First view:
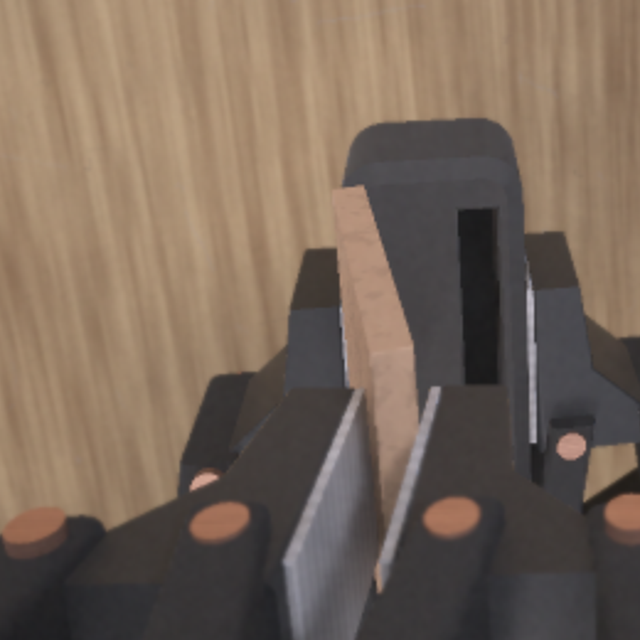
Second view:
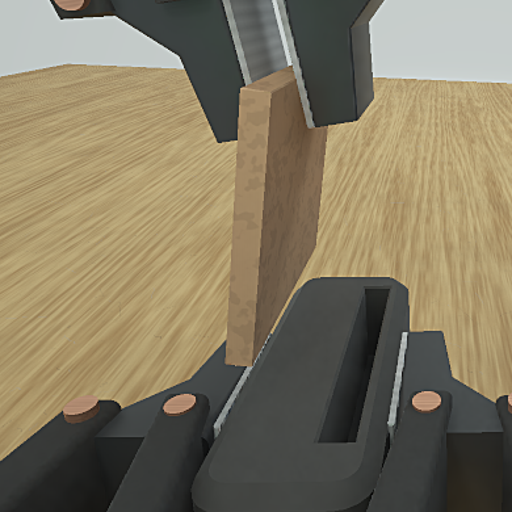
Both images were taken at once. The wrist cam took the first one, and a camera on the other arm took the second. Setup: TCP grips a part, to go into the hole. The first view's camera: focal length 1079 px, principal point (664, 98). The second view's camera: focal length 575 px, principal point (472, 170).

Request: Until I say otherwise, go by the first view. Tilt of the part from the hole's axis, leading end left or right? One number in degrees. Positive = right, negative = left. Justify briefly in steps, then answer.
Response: Leading end at (360, 336)
30 mm back along its center line: (388, 462)
If it were straight, that would be at (344, 469)
The difference has a component of 44.6 px right
At about 9.18 px/mm, that's 44.6 / 9.18 = 4.9 mm
Its rear end leans asin(4.9 / 30) = 9° that way, so its leading end points left
Final answer: -9
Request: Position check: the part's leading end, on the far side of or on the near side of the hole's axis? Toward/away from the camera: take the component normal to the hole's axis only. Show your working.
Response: The first view: leading end at (360, 336), hole at (482, 352)
The second view: leading end at (279, 295), hole at (361, 347)
Let g be the gap along the axis, d the offset away from the first view's camera, and s the offset to the right in the first view
s ≈ -17.2 mm
In the first view it looks -4.3 mm out along the axis: 0.5 g + 0.86 d + 0.09 s = -4.3
In the second view it looks 11.5 mm out along the axis: 0.83 g - 0.54 d - 0.14 s = 11.5
Solving: g = 6.4 mm, d = -6.9 mm
Final answer: near side
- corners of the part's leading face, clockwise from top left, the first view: (331, 188), (363, 184), (386, 469), (357, 476)
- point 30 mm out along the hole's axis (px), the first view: (493, 477)
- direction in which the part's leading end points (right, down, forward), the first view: [-0.36, -0.28, 0.89]
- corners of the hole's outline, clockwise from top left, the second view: (364, 287), (389, 286), (355, 440), (317, 440)
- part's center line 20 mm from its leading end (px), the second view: (287, 199)
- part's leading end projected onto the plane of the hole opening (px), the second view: (282, 324)
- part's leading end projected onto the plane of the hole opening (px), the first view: (363, 313)
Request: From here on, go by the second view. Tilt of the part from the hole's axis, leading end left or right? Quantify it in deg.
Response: left, 9°
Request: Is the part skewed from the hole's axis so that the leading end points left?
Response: yes
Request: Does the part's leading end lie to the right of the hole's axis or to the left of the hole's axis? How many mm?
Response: left, 14.1 mm
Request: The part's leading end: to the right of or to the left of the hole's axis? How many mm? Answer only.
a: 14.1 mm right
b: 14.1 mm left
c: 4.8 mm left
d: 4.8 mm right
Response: b
